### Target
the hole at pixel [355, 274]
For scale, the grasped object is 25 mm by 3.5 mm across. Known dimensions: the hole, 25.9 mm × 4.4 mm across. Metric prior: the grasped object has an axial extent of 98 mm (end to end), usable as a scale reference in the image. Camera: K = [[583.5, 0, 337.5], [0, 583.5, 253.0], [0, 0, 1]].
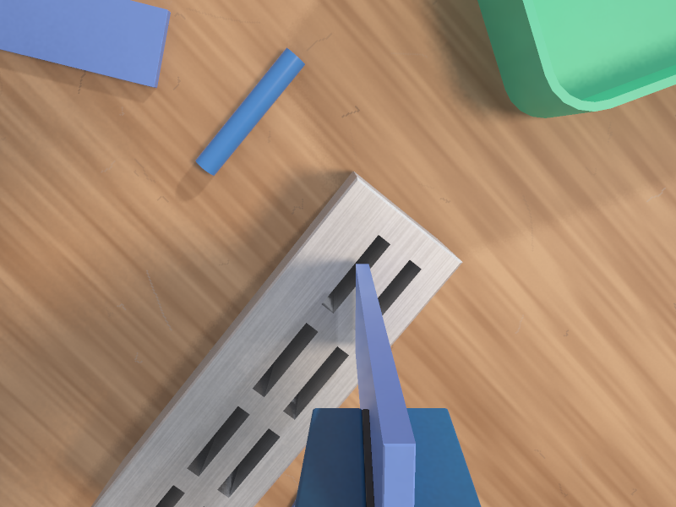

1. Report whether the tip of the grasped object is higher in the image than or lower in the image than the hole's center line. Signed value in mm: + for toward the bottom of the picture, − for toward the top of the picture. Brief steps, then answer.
Tip at (361, 308), hole at (355, 274)
Gap along the axis ≈ 6.2 mm
Pushed straight in, it lands at (361, 302)
Its miss has a component of 27.5 px toward the bottom of the picture
Scale that way ≈ 3.4 px/mm
Offset = 27.5 / 3.4 = 8.1 mm
Answer: 8.1
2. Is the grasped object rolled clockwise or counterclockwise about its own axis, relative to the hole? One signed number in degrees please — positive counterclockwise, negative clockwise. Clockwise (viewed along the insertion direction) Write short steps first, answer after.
Across its tip, its midline runs from (355, 308) to (368, 308)
Matched to the hole, that would run from (356, 304) to (366, 311)
So it's rolled about 39° counterclockwise
Answer: 39
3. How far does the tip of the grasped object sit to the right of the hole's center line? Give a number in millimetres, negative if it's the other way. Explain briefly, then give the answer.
Tip at (361, 308), hole at (355, 274)
Gap along the axis ≈ 6.2 mm
Pushed straight in, it lands at (361, 302)
Its miss has a component of 5.5 px right
Scale that way ≈ 3.49 px/mm
Offset = 5.5 / 3.49 = 1.6 mm
Answer: 1.6
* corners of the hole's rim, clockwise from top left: (378, 234), (390, 244), (333, 313), (321, 304)
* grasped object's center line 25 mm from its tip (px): (366, 337)
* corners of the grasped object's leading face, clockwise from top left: (355, 263), (368, 263), (367, 351), (355, 351)
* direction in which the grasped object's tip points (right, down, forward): [0.00, -0.18, 0.98]
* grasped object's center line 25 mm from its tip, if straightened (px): (366, 337)
